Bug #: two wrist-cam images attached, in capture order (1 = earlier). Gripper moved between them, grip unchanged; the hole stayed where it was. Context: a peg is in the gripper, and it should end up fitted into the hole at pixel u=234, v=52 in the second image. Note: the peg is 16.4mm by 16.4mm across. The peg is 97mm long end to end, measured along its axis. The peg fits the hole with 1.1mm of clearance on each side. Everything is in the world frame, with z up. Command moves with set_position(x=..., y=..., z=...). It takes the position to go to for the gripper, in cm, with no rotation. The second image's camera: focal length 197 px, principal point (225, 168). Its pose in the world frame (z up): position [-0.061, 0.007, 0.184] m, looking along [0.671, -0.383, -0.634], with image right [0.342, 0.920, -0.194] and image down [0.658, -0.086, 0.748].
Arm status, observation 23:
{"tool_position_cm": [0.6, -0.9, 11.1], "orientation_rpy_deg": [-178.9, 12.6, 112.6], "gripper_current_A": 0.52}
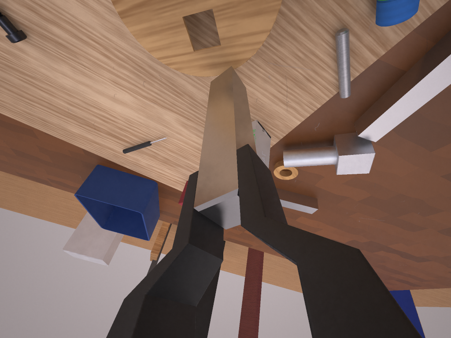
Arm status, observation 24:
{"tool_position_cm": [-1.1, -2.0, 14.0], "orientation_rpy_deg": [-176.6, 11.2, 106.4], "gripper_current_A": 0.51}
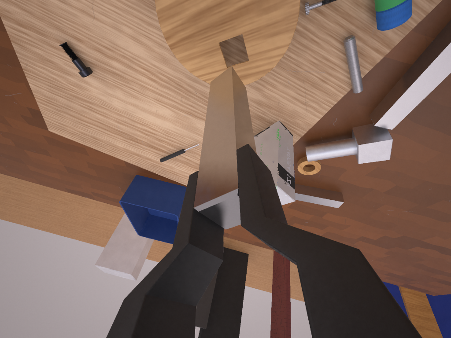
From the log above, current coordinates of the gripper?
[-1.1, -2.0, 14.0]
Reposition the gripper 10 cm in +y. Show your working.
Now at [-1.1, -2.0, 14.0]
Move by [0.0, 10.0, 0.0]
x: -1.1 + 0.0 = -1.1
y: -2.0 + 10.0 = 8.0
z: 14.0 + 0.0 = 14.0
Final answer: set_position(x=-1.1, y=8.0, z=14.0)
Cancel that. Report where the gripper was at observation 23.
[0.6, -0.9, 11.1]
